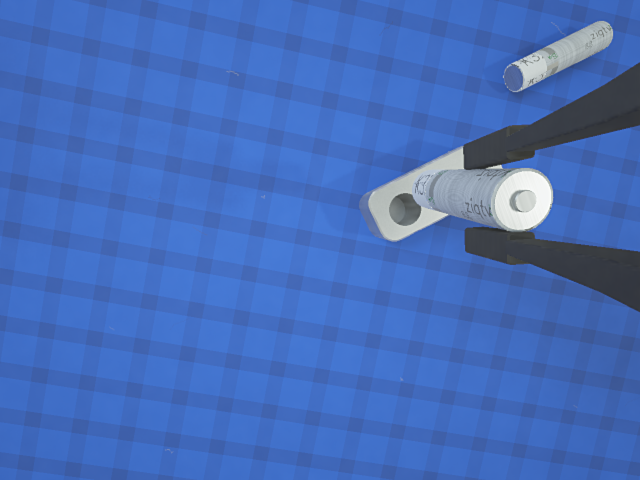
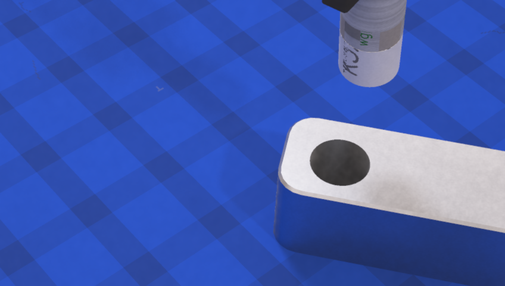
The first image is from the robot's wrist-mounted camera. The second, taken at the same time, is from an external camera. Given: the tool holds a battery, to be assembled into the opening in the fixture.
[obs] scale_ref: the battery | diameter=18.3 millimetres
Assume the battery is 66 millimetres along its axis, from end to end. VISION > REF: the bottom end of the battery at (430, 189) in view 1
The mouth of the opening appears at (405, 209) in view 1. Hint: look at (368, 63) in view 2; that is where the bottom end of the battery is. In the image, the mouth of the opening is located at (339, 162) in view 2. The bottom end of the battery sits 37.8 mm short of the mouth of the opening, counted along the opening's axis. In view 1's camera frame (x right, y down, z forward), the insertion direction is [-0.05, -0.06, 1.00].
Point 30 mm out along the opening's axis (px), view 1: (424, 208)
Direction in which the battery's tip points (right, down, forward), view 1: [-0.06, -0.19, 0.98]
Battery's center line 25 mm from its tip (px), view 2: (372, 7)
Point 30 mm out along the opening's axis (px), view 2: (349, 98)
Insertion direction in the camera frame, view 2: [-0.03, 0.66, 0.75]
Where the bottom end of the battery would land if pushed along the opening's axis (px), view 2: (355, 146)
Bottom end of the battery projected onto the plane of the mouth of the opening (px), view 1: (405, 194)
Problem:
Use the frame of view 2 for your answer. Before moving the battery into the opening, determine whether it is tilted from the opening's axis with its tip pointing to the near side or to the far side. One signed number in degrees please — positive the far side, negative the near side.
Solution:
7
